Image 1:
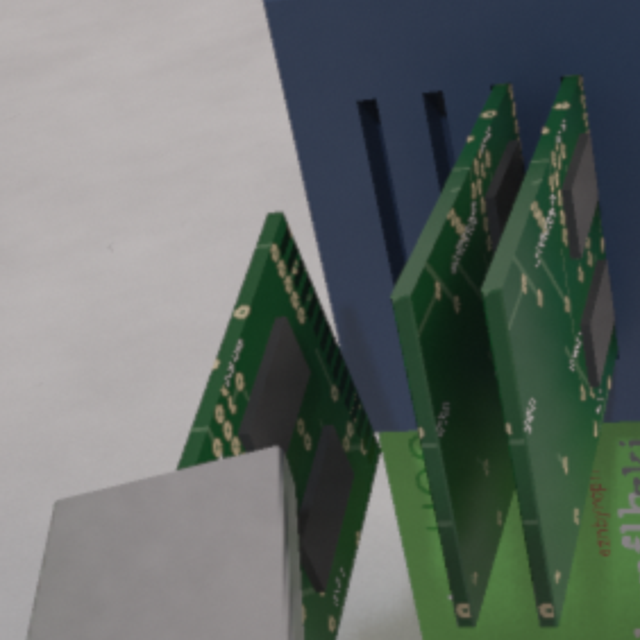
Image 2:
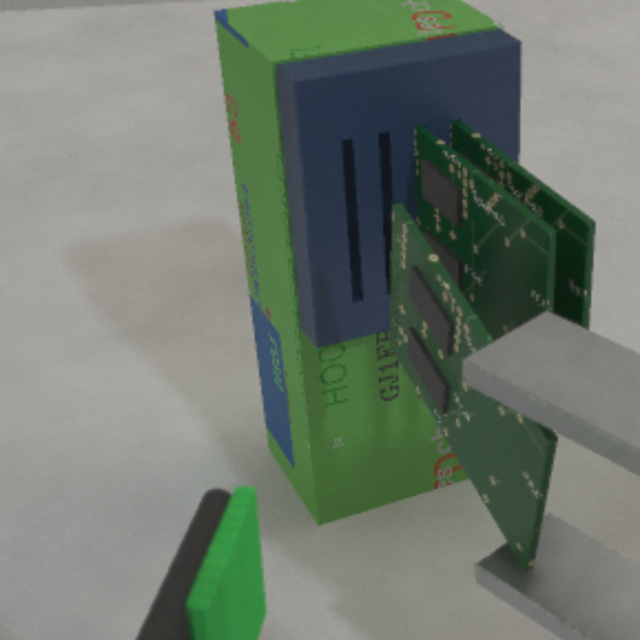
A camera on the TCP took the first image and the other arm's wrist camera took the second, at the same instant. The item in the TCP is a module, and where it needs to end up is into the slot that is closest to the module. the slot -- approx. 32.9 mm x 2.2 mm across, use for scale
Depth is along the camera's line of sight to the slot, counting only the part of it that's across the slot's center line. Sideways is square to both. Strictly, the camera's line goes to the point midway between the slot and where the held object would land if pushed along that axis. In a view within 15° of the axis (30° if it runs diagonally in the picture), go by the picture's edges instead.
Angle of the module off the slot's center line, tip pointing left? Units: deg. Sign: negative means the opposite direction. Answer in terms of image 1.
8
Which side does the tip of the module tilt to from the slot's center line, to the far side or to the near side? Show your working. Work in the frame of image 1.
If it were straight, the module would be seen about 32° from end-on
It's seen about 45° from end-on
Its back end leans 45 - 32 = 13° to the far side, so its tip points to the near side
Answer: Near side
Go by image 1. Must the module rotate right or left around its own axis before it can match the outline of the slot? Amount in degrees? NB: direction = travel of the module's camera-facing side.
3° right
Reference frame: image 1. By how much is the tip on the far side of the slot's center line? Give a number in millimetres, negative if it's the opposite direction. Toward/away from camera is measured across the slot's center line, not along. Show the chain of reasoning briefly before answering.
Image 1: tip at (328, 337), slot at (394, 240)
Image 2: tip at (394, 277), slot at (352, 224)
Let g be the gap along the axis, d the offset away from image 1's camera, and s the offset to the right in image 1
s ≈ -1.3 mm
In image 1 it looks 11.4 mm out along the axis: 0.47 g + 0.88 d + 0.01 s = 11.4
In image 2 it looks -1.3 mm across the axis (right is positive): -0.95 d + 0.3 s = -1.3
Solving: g = 22.5 mm, d = 1.0 mm
Answer: 1.0
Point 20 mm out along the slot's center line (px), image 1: (350, 324)
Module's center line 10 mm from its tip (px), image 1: (307, 409)
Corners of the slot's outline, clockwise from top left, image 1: (356, 100), (376, 98), (429, 370), (410, 371)
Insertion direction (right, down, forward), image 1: [0.28, -0.50, 0.82]
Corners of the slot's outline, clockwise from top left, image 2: (341, 140), (353, 138), (363, 300), (352, 303)
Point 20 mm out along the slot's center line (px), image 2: (396, 268)
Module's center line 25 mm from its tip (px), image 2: (456, 375)
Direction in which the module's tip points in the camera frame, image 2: [-0.44, -0.72, 0.54]
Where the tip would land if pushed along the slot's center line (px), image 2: (344, 225)
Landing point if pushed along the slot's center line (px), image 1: (380, 241)
